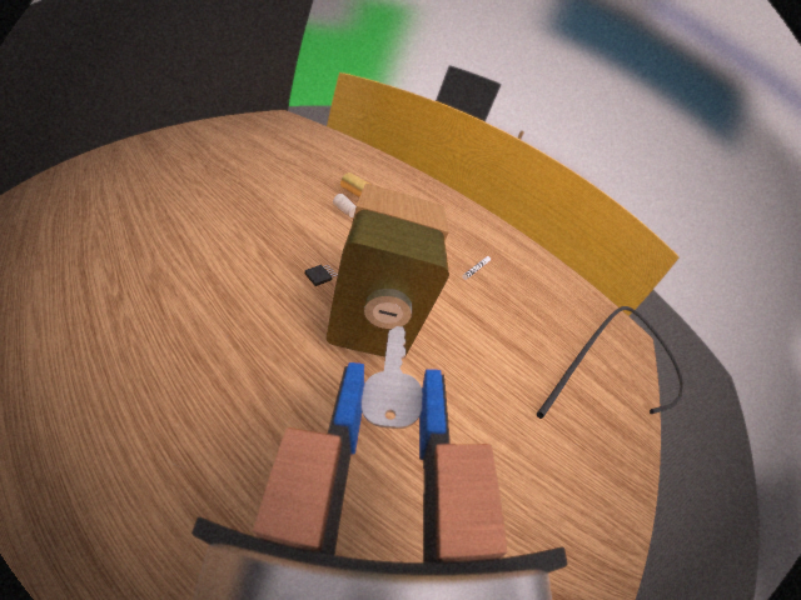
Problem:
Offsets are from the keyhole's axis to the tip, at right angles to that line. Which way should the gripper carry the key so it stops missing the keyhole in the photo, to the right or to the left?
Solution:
It should carry it to the left.
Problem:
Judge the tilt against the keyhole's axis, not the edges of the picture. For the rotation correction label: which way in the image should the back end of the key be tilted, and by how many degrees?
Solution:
Right, 1.9°
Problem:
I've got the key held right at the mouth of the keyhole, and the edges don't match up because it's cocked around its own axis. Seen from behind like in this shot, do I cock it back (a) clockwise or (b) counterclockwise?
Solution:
a
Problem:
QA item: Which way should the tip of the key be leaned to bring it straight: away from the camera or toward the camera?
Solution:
The tip should be leaned 3.6° away from the camera.
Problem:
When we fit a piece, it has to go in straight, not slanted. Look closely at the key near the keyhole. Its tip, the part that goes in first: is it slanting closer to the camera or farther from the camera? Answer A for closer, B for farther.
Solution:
A
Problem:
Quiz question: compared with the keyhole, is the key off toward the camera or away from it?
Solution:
Toward it
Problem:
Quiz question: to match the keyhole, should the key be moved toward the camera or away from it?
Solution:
Away from it
